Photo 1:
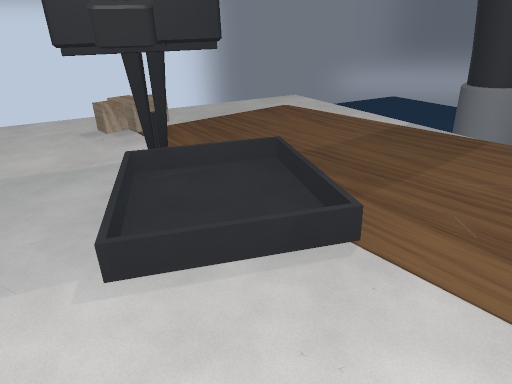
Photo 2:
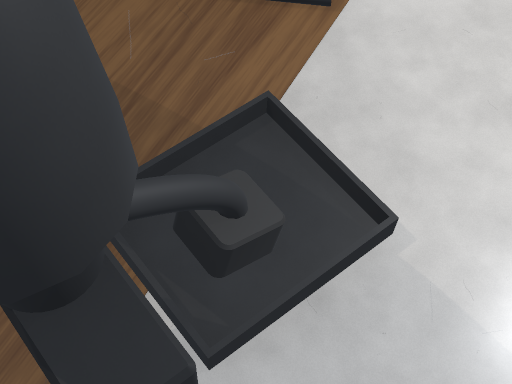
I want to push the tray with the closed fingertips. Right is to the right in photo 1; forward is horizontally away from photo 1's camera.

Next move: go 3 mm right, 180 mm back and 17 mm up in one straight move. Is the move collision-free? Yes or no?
No
